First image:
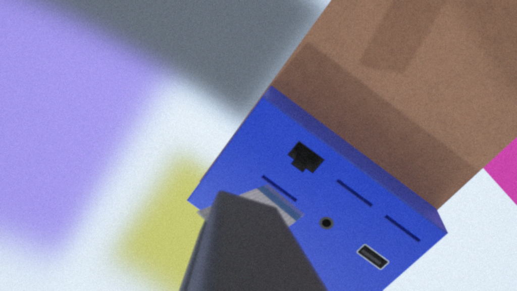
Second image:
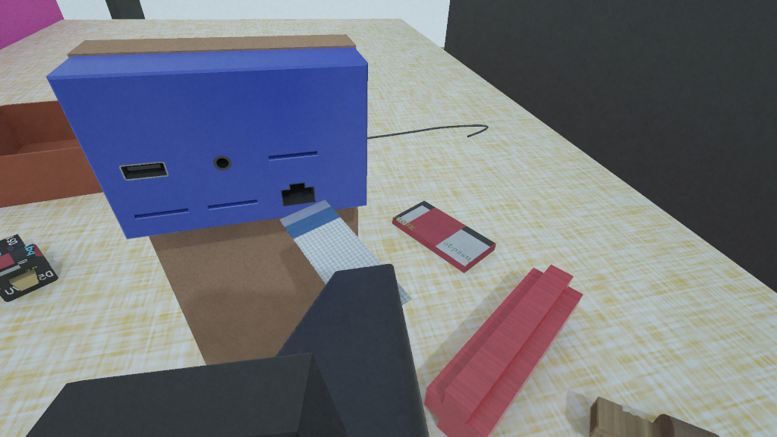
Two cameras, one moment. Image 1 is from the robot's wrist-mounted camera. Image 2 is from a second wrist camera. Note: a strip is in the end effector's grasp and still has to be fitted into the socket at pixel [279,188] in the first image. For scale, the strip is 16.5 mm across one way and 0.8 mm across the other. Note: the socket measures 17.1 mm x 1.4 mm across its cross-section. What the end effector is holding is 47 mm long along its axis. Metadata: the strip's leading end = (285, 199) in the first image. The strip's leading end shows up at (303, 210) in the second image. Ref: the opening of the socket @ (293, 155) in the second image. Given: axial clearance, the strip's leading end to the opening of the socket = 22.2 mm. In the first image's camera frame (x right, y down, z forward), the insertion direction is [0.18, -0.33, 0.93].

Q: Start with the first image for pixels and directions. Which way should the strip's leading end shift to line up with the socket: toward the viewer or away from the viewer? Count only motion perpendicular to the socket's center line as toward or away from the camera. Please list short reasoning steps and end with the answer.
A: The first image: tip at (285, 199), socket at (279, 188)
The second image: tip at (303, 210), socket at (293, 155)
Let g be the gap along the axis, d the offset away from the first image's camera, and s the offset to the right in the first image
s ≈ 3.3 mm
In the first image it looks 3.0 mm out along the axis: 0.45 g + 0.89 d - 0.02 s = 3.0
In the second image it looks 17.8 mm out along the axis: 0.47 g - 0.84 d + 0.26 s = 17.8
Solving: g = 22.2 mm, d = -7.8 mm
=> away
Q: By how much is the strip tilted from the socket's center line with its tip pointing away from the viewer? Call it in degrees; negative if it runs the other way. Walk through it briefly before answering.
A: Tip at (285, 199)
10 mm back along its center line: (275, 204)
If it were straight, that would be at (281, 213)
The difference has a component of 5.7 px toward the viewer
At about 2.72 px/mm, that's 5.7 / 2.72 = 2.1 mm
Its tail end leans asin(2.1 / 10) = 12° that way, so its tip points away from the viewer
=> 12
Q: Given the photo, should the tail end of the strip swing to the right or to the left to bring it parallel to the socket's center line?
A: right
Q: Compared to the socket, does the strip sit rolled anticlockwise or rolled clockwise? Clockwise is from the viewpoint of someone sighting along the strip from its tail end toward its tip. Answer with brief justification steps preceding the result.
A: Across its tip, its midline runs from (267, 184) to (304, 214)
Matched to the socket, that would run from (268, 183) to (302, 216)
So it's rolled about 5° anticlockwise
=> anticlockwise
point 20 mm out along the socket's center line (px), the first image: (272, 212)
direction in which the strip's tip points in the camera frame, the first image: [0.38, -0.05, 0.92]
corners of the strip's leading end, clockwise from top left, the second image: (279, 219), (325, 199), (325, 201), (279, 221)
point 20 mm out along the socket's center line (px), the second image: (300, 185)
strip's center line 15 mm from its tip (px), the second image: (325, 237)
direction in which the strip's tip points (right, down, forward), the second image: [-0.58, -0.58, 0.57]
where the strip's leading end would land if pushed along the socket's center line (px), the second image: (295, 175)
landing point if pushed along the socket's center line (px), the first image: (292, 174)
